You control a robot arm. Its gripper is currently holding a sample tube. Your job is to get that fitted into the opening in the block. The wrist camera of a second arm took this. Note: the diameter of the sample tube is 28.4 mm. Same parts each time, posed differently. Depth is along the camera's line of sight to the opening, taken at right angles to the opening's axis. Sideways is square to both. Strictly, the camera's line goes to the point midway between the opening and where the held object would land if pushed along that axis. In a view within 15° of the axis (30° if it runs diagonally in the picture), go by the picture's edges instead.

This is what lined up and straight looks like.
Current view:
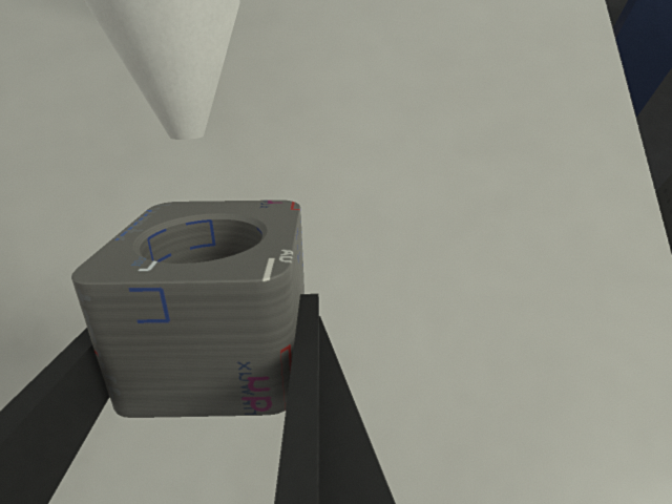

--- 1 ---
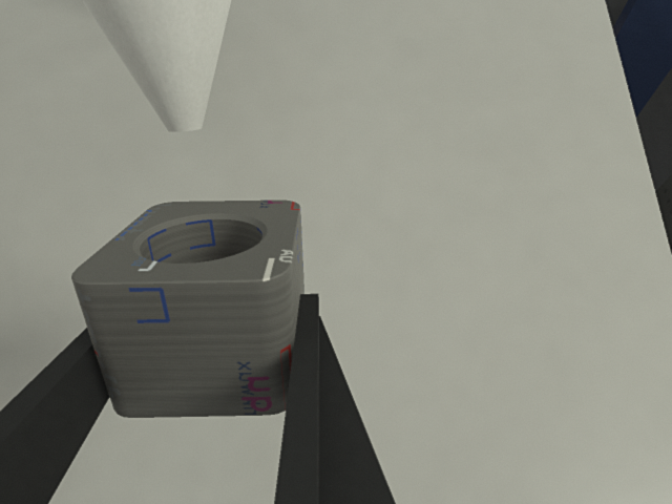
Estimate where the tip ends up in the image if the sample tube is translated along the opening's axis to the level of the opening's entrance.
(201, 234)

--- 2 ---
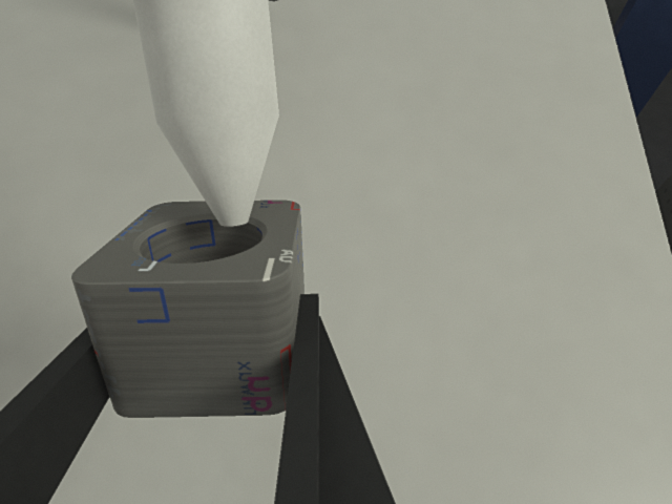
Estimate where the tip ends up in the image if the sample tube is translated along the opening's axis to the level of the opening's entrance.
(234, 225)

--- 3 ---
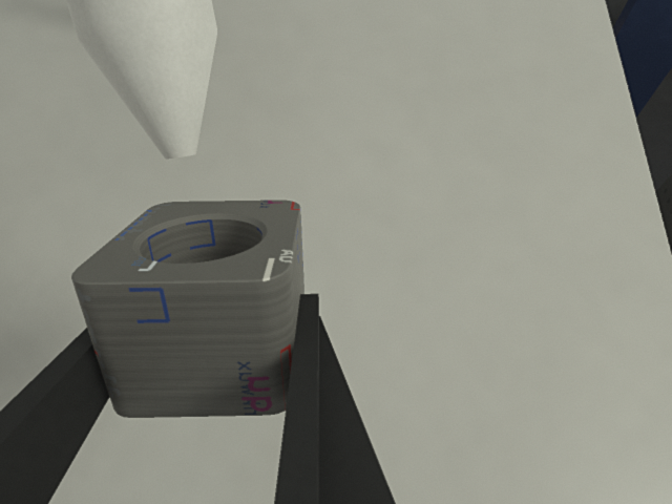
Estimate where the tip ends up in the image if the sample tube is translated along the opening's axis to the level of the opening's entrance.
(192, 227)

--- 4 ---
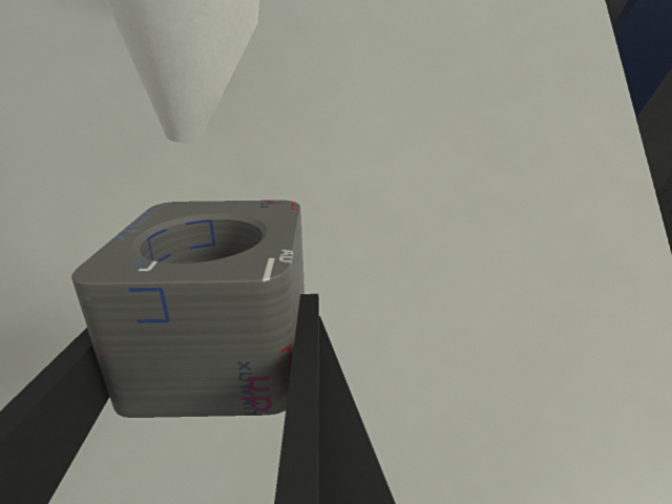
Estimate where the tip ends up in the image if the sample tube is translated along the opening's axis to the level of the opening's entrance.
(198, 232)

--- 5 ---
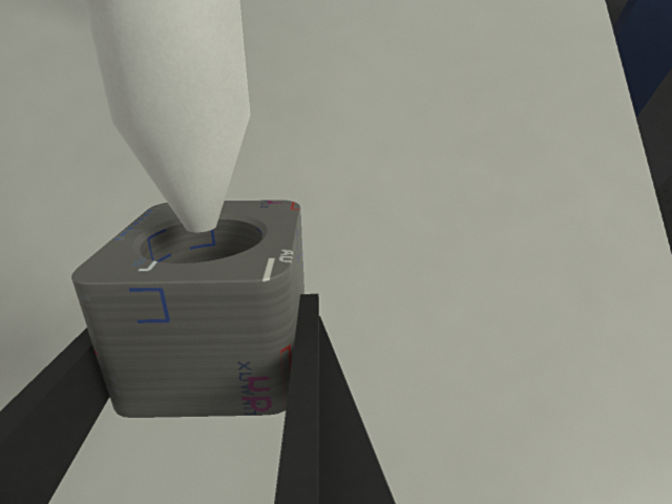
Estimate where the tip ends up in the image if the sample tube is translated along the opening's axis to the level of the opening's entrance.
(202, 234)

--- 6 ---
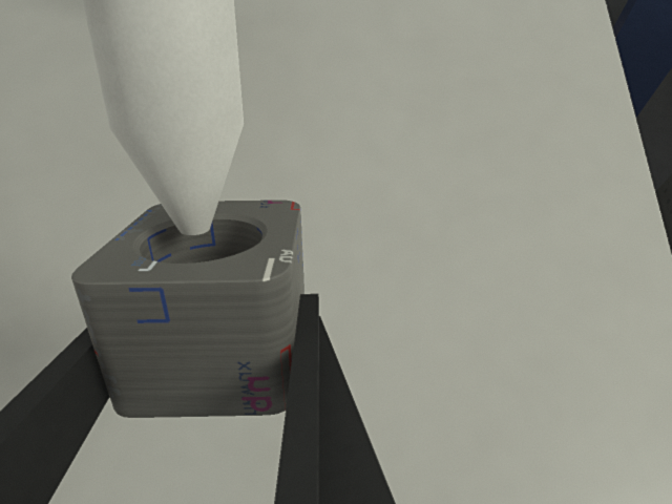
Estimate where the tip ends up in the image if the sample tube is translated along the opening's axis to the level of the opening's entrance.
(195, 230)

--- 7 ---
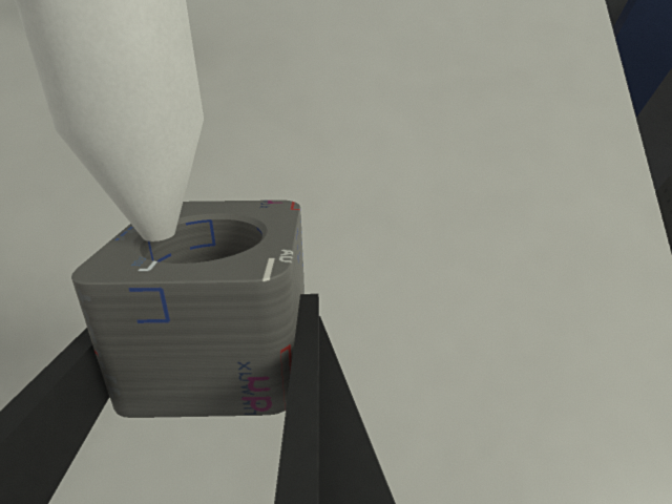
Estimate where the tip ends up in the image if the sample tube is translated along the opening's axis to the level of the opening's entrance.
(160, 241)
